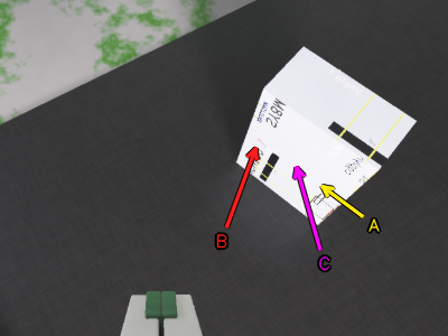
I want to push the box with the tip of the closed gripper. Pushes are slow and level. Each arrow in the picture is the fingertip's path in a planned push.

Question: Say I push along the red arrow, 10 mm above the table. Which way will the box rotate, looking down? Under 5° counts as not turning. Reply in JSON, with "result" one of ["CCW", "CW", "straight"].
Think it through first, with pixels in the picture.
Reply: The push goes from (227, 226) to (255, 149).
In the picture, it goes mostly up.
The center of mass is at (311, 145). Projected to the push's height, it's at (295, 168).
The push's line passes left of the center of mass.
Pushing up, left of the center of mass, turns it clockwise.
Answer: {"result": "CW"}
